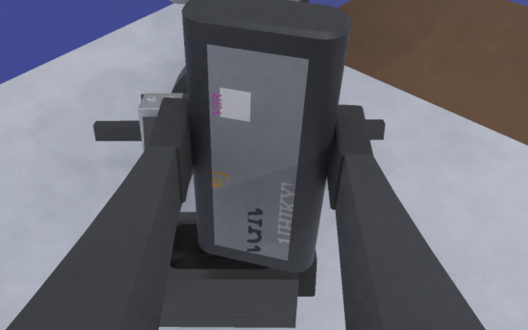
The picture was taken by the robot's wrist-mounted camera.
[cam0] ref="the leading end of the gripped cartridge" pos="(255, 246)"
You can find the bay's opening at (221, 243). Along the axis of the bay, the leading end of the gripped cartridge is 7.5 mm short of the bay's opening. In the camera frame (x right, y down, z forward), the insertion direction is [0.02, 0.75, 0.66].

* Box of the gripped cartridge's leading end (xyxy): [202, 224, 310, 271]
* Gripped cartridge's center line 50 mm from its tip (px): (262, 84)
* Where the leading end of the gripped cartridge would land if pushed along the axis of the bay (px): (256, 264)
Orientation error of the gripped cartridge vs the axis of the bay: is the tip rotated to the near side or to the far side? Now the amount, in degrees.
Near side, 1°
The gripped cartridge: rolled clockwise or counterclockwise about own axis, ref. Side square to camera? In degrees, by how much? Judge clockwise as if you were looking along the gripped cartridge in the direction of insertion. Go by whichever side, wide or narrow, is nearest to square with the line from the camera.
Clockwise, 12°
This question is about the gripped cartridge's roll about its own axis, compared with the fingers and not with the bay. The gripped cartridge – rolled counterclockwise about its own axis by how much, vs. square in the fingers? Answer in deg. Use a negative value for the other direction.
-12
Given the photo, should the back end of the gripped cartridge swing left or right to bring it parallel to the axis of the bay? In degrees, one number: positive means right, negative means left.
-2
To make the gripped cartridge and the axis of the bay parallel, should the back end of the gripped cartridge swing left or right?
Left
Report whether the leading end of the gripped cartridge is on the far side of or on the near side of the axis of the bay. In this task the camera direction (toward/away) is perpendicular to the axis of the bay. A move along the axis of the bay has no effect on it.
Near side
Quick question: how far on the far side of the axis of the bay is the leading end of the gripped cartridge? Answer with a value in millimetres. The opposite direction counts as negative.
-8
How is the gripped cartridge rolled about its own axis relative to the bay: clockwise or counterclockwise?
Clockwise
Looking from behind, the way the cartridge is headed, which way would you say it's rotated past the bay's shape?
Clockwise.
